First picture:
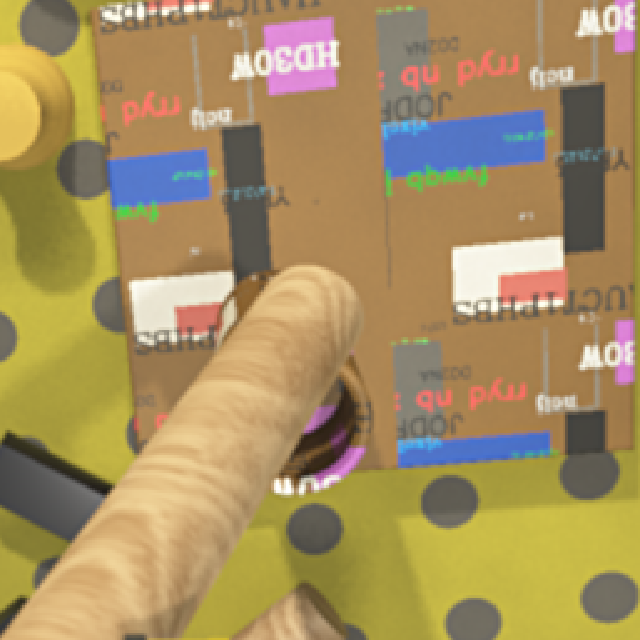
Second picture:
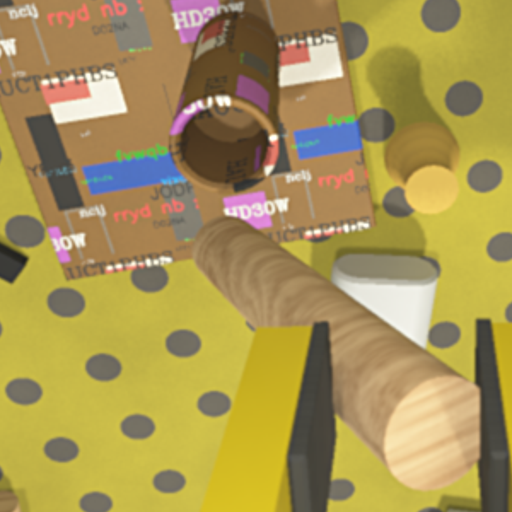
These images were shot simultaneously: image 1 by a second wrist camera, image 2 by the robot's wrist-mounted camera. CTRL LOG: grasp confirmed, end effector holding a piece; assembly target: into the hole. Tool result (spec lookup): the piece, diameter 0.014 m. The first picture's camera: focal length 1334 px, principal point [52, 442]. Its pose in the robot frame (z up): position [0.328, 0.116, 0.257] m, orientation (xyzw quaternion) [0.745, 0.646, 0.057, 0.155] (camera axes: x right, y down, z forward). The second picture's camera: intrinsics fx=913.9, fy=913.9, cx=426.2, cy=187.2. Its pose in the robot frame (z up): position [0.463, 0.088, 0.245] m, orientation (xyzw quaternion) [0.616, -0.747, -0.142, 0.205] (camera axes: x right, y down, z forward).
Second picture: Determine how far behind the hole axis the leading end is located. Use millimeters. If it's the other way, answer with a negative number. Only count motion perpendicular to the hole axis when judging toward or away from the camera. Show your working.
The second picture: leading end at [225, 248], hole at [223, 147]
The first picture: leading end at [311, 314], hole at [293, 422]
Let g be the gap along the axis, d the offset away from the second picture's camera, and s the offset to the right in the second picture
s ≈ 3.1 mm
In the second picture it looks 20.7 mm out along the axis: 0.43 g + 0.9 d - 0.02 s = 20.7
In the first picture it looks -13.6 mm out along the axis: 0.3 g - 0.86 d - 0.41 s = -13.6
Solving: g = 10.6 mm, d = 18.0 mm
Final answer: 18.0

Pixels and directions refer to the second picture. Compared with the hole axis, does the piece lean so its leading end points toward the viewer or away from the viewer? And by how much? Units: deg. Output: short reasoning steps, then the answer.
Leading end at [225, 248]
50 mm back along its center line: [308, 320]
If it were straight, that would be at [206, 412]
The difference has a component of 81.6 px toward the viewer
At about 5.04 px/mm, that's 81.6 / 5.04 = 16.2 mm
Its rear end leans asin(16.2 / 50) = 19° that way, so its leading end points away from the viewer
Final answer: 19° away

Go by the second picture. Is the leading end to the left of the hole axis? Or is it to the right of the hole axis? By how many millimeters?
3.1 mm right

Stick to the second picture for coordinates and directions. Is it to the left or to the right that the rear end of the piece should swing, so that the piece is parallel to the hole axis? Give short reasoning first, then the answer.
Leading end at [225, 248]
50 mm back along its center line: [308, 320]
If it were straight, that would be at [206, 412]
The difference has a component of 87.9 px to the right
At about 6.35 px/mm, that's 87.9 / 6.35 = 13.8 mm
Its rear end leans asin(13.8 / 50) = 16° that way, so its leading end points to the left
Final answer: left
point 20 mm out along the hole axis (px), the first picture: [302, 466]
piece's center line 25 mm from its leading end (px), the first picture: [249, 406]
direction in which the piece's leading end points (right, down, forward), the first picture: [0.44, -0.51, 0.74]
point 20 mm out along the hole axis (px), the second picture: [217, 192]
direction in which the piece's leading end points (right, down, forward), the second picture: [-0.46, -0.17, 0.87]
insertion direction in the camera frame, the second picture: [-0.13, -0.46, 0.88]
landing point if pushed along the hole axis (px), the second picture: [228, 223]
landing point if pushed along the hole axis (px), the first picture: [306, 298]

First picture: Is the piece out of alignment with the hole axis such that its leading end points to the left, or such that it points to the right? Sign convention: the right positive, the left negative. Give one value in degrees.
20

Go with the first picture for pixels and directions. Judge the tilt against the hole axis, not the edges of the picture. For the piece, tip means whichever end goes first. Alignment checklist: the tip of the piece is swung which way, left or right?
right
